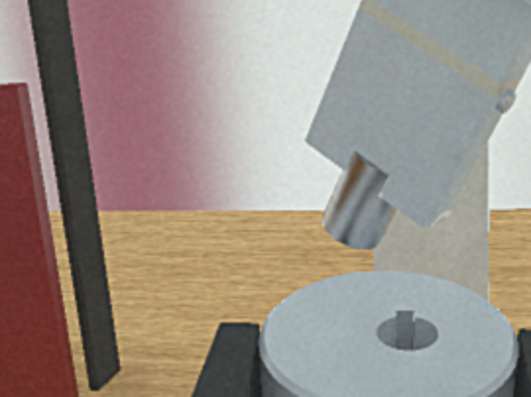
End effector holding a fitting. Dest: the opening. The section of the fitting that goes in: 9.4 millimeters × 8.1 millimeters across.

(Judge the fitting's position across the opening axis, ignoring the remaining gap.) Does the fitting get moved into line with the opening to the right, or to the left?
right

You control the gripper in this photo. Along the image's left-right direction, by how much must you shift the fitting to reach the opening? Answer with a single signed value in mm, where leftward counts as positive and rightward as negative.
-7.8 mm

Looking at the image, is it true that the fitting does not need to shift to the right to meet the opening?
No

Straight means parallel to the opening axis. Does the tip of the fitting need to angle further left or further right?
Further right

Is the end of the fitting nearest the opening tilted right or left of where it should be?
left

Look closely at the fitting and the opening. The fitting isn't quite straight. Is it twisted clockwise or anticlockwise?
clockwise

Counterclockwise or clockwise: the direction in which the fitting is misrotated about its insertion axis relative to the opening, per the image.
clockwise

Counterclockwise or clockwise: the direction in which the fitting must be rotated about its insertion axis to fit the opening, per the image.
counterclockwise

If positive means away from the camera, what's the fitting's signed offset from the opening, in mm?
-1.7 mm

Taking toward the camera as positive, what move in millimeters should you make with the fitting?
-1.7 mm

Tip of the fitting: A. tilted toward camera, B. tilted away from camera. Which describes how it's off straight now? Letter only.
B
